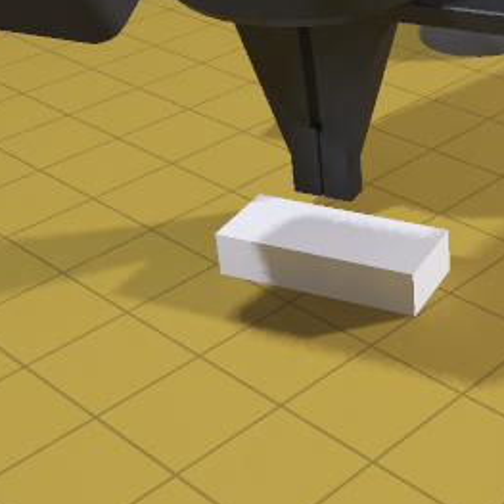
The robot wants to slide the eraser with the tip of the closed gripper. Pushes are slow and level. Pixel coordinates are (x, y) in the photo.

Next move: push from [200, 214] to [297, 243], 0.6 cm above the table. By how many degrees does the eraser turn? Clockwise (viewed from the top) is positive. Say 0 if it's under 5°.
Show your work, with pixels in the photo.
In the photo, it goes mostly right.
The center of mass is at [333, 252].
The push's line passes through the center of mass.
Pushing right, through the center of mass, slides it with almost no turn.
Answer: 0
